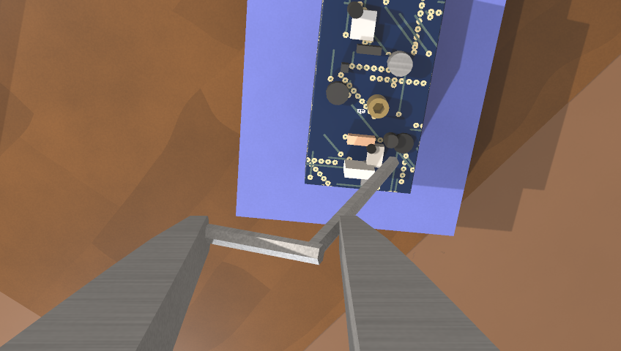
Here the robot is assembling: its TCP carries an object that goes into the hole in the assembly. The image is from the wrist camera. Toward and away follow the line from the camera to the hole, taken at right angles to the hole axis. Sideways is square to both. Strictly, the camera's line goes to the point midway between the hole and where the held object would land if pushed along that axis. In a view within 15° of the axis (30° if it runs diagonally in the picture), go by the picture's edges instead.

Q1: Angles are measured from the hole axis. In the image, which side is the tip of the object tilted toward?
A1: Right
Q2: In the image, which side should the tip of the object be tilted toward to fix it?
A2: Left
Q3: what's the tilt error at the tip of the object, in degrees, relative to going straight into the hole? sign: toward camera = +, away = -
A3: -13°
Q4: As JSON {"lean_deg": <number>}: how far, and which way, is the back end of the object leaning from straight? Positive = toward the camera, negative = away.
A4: {"lean_deg": 13}
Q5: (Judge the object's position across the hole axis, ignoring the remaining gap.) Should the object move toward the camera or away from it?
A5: toward
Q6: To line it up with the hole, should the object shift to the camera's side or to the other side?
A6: the camera's side
